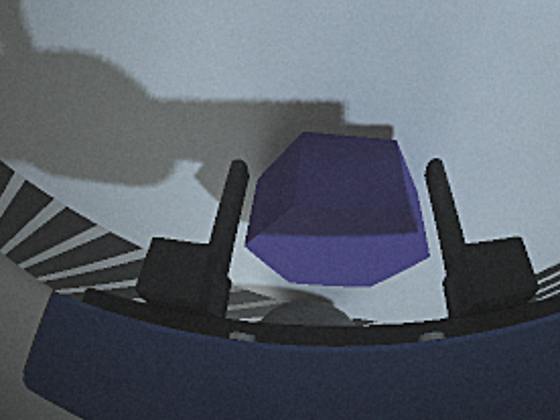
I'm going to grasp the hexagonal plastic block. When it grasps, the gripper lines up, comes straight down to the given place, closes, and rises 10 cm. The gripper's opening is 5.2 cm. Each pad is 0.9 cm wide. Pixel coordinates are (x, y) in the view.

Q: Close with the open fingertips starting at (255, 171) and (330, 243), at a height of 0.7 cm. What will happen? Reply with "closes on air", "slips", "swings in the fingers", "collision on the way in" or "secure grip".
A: slips
